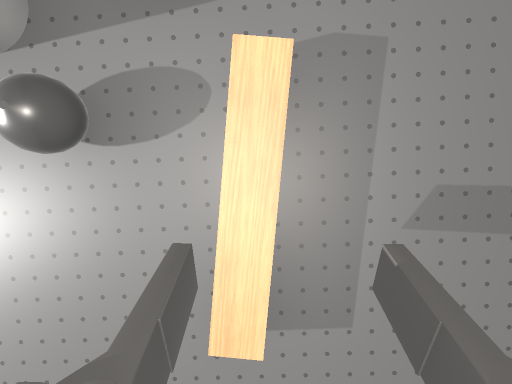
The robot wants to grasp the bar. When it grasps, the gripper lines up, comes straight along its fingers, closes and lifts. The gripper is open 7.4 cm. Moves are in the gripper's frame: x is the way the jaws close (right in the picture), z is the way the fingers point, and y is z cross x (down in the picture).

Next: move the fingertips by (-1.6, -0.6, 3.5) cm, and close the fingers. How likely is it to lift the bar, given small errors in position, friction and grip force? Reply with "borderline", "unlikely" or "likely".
borderline

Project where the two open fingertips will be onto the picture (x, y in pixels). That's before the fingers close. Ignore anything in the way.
(179, 211) and (320, 211)

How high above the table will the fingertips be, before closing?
2.7 cm
